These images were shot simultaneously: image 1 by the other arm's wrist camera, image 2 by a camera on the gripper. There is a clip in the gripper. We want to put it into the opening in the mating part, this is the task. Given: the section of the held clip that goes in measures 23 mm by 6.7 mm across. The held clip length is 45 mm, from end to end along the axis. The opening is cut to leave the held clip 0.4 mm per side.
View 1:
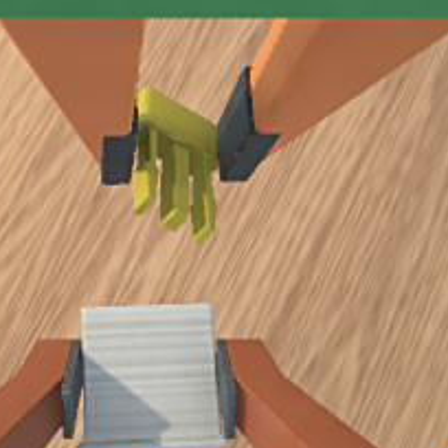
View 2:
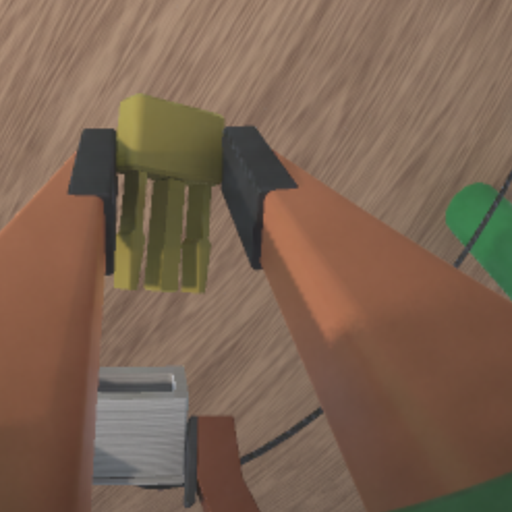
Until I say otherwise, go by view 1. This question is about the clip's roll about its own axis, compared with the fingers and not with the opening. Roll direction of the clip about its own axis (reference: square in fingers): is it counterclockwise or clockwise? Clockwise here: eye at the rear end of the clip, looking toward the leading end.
counterclockwise

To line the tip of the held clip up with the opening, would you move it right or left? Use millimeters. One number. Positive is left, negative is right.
8.2

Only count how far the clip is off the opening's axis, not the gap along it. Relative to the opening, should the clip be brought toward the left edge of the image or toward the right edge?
It should be brought toward the left edge.

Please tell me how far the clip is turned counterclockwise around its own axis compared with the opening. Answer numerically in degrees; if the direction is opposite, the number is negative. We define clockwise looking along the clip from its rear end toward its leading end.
30.2

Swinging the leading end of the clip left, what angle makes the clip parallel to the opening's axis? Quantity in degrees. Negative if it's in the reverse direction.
-3.0

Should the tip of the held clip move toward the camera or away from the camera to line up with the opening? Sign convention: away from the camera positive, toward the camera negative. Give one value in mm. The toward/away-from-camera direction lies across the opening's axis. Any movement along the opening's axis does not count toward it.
-6.6

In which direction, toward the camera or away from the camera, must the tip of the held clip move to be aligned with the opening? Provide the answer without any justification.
toward

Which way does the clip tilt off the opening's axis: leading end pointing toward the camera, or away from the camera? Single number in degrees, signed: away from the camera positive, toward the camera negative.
-28.5
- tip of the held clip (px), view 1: (175, 221)
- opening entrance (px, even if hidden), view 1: (145, 310)
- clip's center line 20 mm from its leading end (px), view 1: (174, 169)
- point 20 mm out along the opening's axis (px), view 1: (142, 226)
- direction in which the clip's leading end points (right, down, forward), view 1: [-0.02, 0.67, -0.74]
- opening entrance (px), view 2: (122, 382)
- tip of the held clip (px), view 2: (160, 291)
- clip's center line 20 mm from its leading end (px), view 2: (167, 207)
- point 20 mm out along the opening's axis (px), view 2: (121, 314)
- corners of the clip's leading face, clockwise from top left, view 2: (112, 287), (188, 292), (205, 293), (128, 289)
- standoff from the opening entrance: 22.8 mm
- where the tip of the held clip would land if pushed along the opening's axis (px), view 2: (159, 368)
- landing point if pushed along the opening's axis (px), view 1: (180, 313)

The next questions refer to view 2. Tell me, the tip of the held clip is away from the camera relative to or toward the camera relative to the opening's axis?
away

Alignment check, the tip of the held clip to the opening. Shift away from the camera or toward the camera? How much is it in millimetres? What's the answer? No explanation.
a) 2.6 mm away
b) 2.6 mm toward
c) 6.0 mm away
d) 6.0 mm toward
d

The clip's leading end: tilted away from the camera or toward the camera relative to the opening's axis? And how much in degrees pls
28.2 deg toward
